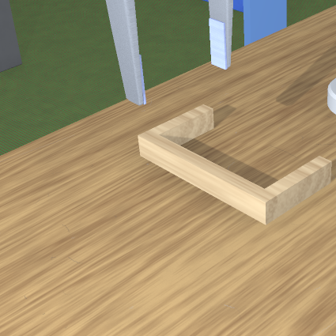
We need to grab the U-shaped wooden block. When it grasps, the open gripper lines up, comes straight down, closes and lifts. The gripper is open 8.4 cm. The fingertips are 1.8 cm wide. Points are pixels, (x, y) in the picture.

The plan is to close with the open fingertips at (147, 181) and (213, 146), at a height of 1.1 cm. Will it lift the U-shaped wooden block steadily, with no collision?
Yes
